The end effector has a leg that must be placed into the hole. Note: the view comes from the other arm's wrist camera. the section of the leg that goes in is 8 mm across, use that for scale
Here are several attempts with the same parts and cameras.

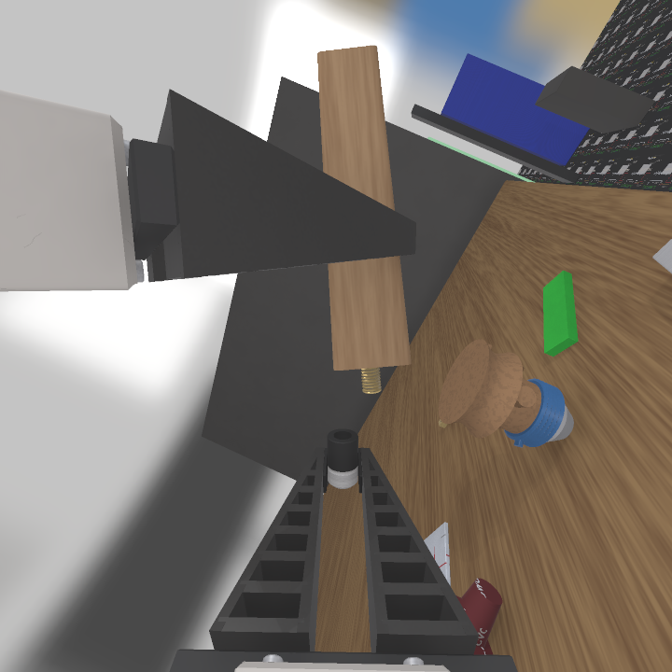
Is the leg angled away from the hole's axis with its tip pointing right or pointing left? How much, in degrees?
5.0 deg right

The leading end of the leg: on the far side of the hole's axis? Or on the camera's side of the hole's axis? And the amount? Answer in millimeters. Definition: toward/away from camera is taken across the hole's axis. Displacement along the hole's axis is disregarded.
14.1 mm to the camera's side

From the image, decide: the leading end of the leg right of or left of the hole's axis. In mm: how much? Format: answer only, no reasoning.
12.8 mm right

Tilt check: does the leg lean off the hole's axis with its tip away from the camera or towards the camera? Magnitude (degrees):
0.7 deg towards
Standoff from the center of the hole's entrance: 26.7 mm

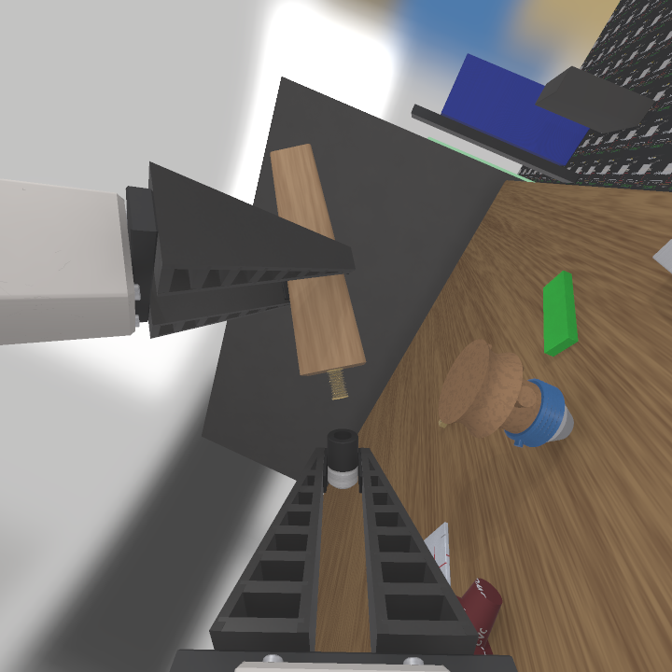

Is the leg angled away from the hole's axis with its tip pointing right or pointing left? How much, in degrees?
11.3 deg right

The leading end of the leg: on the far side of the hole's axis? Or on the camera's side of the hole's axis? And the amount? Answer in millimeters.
1.4 mm to the camera's side

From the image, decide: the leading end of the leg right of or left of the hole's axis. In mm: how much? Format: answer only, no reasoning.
1.0 mm left

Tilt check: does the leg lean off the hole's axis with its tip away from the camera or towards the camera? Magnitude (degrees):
17.1 deg towards
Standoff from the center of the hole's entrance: 18.8 mm

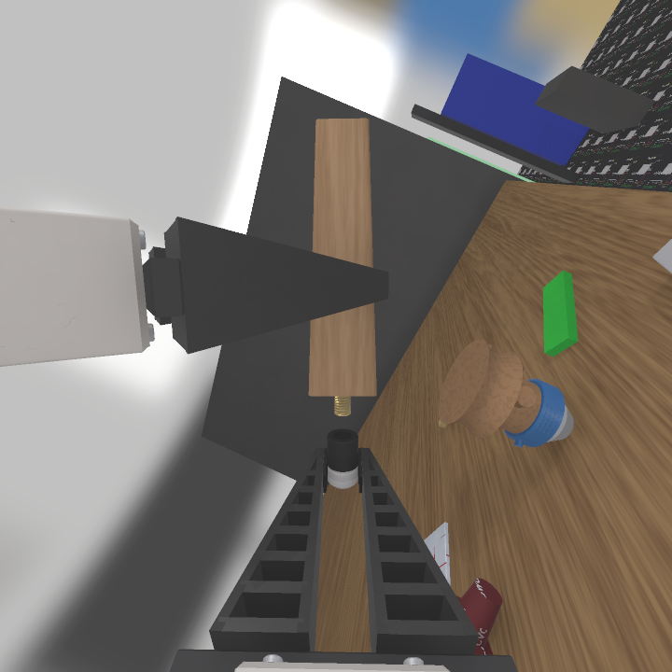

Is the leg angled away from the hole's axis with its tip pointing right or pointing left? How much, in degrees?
0.0 deg

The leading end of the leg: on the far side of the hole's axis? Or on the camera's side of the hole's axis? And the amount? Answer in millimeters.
0.0 mm

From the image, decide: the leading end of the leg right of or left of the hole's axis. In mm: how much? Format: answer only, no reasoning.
0.0 mm

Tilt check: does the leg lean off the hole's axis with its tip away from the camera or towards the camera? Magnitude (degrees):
0.0 deg
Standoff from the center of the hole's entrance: 11.0 mm
